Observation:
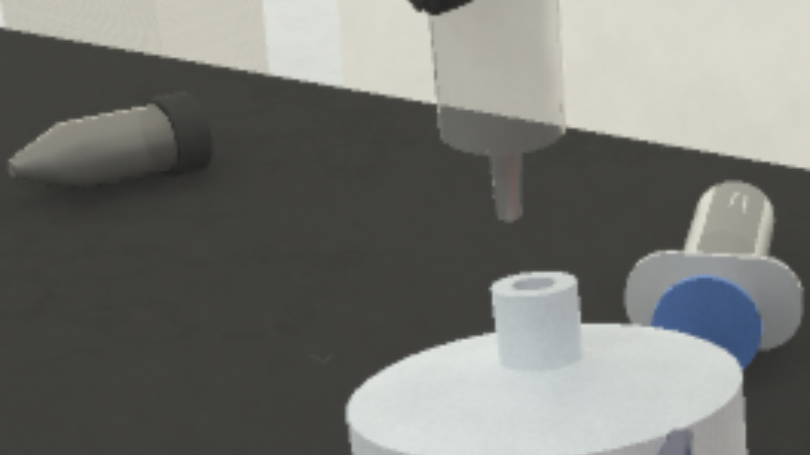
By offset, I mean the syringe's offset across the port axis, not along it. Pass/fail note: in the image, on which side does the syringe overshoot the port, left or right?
Left

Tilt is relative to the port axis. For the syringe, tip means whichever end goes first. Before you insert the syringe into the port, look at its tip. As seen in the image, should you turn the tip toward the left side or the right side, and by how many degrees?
The right side, 2 degrees

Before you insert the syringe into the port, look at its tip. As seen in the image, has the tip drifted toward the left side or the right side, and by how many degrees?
The left side, 2 degrees

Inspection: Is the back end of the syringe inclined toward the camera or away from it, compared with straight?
The back end is inclined 13° toward the camera.

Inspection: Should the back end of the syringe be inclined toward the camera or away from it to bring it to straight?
The back end should be inclined 13° away from the camera.
